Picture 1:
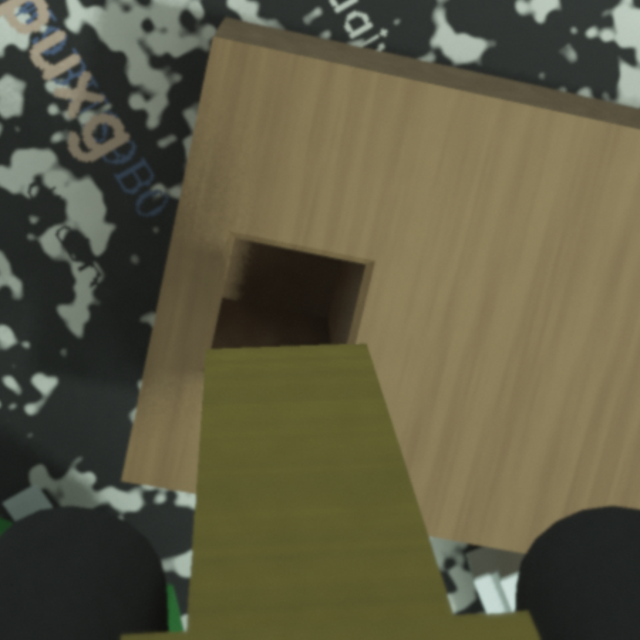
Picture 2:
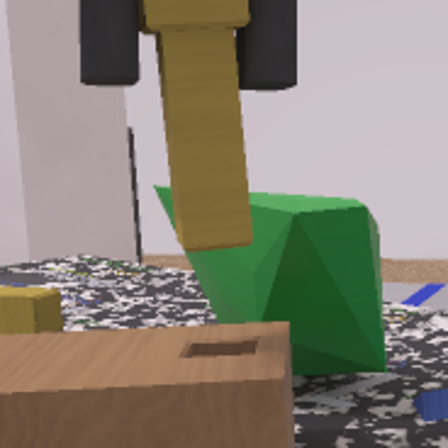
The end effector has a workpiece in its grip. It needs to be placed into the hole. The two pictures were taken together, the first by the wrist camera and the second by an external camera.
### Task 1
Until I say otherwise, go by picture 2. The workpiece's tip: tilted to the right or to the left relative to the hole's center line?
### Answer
Right

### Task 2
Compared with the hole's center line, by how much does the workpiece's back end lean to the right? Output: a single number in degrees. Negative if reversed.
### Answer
-2

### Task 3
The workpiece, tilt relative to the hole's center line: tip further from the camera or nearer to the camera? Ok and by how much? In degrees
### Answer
0 degrees

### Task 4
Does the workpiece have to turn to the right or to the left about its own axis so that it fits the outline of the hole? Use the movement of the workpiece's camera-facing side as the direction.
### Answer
Left

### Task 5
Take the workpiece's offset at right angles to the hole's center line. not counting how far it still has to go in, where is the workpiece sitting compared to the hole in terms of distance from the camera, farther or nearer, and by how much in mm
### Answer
farther, 1.9 mm

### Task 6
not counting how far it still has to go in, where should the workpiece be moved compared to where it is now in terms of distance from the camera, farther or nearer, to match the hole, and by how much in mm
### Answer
nearer, 1.9 mm
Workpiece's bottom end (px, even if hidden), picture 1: (287, 417)
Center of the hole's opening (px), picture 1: (286, 316)
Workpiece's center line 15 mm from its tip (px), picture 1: (296, 500)
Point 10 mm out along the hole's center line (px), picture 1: (287, 350)
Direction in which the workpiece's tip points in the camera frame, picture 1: [-0.09, -0.17, 0.98]
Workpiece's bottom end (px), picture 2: (214, 245)
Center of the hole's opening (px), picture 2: (221, 346)
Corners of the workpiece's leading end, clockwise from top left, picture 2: (182, 244), (239, 238), (248, 246), (188, 252)
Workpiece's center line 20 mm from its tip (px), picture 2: (205, 150)
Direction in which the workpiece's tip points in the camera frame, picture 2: [0.06, 0.98, 0.19]
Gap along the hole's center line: 2.16 cm
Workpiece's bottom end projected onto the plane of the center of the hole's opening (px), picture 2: (220, 344)
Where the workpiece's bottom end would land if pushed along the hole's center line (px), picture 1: (285, 333)

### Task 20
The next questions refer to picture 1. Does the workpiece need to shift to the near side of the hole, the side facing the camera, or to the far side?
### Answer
near
